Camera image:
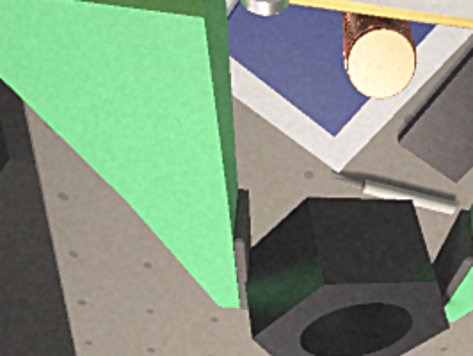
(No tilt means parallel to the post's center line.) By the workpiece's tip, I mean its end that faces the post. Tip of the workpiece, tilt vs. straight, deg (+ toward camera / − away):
14°
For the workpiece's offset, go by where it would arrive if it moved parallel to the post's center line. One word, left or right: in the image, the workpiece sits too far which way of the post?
left
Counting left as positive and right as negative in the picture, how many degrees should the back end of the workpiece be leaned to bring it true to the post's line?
7°
